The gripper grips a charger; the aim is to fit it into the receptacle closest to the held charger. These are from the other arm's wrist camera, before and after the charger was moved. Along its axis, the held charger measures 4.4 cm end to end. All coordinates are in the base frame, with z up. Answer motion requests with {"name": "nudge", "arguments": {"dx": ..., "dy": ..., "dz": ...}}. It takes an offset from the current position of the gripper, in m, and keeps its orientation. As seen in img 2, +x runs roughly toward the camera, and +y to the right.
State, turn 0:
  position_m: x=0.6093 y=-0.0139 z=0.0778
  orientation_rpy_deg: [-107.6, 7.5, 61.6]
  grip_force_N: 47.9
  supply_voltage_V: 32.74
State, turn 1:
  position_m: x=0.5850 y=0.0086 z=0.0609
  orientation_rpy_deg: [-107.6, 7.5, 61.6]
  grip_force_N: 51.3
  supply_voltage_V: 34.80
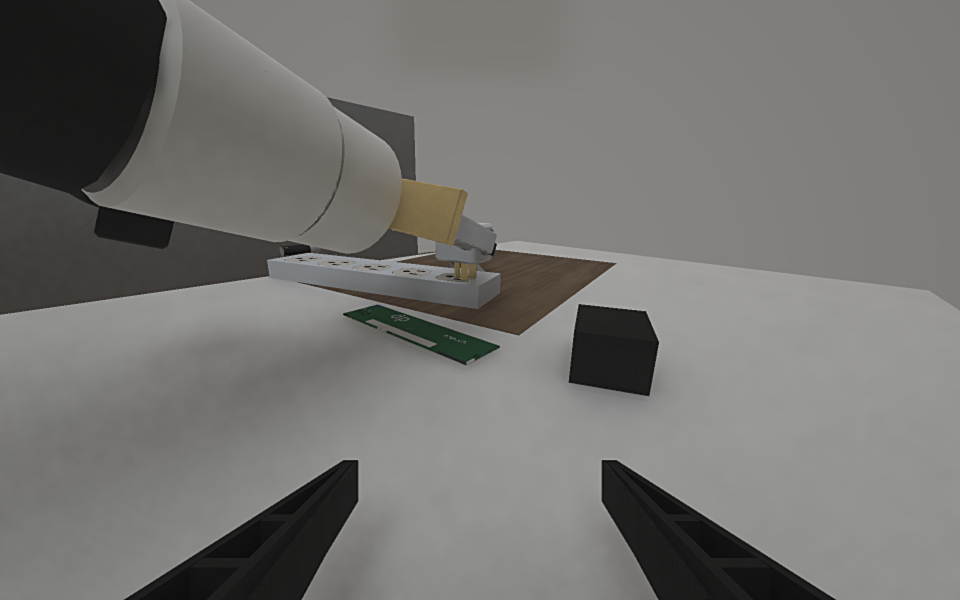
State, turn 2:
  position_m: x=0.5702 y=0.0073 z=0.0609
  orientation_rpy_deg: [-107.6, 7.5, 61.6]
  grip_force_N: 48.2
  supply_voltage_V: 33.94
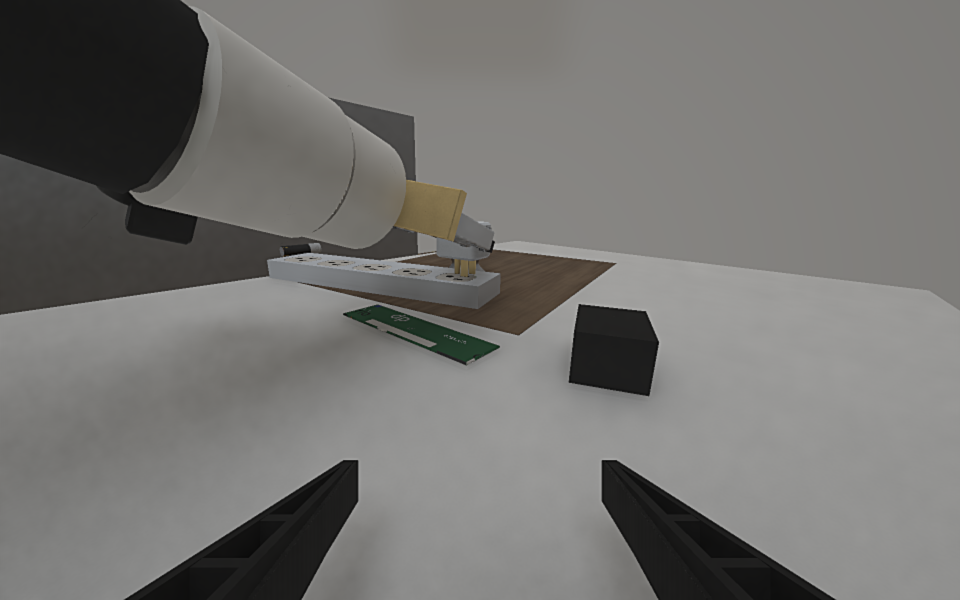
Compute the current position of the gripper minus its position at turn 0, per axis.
x=-0.0391 y=0.0212 z=-0.0169
